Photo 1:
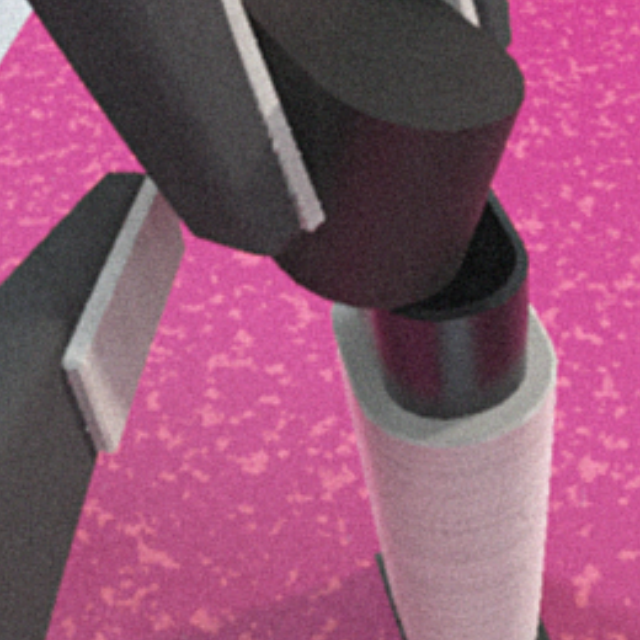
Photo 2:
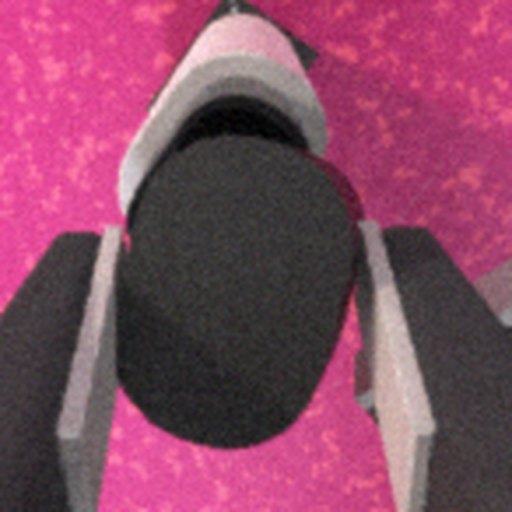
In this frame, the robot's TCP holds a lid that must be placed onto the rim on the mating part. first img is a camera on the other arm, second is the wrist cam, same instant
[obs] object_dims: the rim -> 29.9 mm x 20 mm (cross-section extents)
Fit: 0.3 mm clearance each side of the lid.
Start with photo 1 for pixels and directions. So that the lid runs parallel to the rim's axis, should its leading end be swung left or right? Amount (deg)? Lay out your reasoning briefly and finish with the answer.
Leading end at [334, 205]
20 mm back along its center line: [370, 69]
If it were straight, that would be at [311, 65]
The difference has a component of 58.0 px right
At about 9.23 px/mm, that's 58.0 / 9.23 = 6.3 mm
Its tail end leans asin(6.3 / 20) = 18° that way, so its leading end points left
Final answer: Right, 18°
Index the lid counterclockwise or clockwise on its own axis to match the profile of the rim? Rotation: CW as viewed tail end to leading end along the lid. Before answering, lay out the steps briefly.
Across its leading end, its midline runs from [249, 233] to [411, 181]
Matched to the rim, that would run from [236, 205] to [427, 205]
So it's rolled about 22° counterclockwise
Final answer: Clockwise
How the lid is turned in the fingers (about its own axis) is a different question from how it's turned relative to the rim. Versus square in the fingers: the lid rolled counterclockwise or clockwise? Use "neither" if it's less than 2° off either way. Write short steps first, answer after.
Across its leading end, its midline runs from [249, 233] to [411, 181]
Square in the fingers, that would run from [268, 251] to [392, 166]
So it's rolled about 16° clockwise
Final answer: Clockwise
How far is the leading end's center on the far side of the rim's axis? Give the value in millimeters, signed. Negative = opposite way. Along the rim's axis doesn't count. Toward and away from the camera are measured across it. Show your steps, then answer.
Photo 1: leading end at [334, 205], rim at [431, 232]
Photo 2: leading end at [266, 269], rim at [217, 195]
Let g be the gap along the axis, d the offset away from photo 1's camera, and s the offset to the right in photo 1
s ≈ -11.2 mm
In photo 1 it looks 4.1 mm out along the axis: 0.74 g + 0.67 d + 0.05 s = 4.1
In photo 2 it looks 7.8 mm across the axis (right is positive): -0.63 d - 0.78 s = 7.8
Solving: g = 5.0 mm, d = 1.5 mm
Final answer: 1.5
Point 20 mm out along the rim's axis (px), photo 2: [212, 241]
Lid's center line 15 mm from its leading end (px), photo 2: [244, 281]
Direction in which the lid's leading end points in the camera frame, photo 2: [0.23, 0.02, 0.97]
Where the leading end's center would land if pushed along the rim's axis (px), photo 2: [265, 256]
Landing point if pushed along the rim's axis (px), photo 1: [340, 236]
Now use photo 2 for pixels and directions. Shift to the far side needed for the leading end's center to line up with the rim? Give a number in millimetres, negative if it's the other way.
-9.0
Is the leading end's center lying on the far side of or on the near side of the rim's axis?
Far side
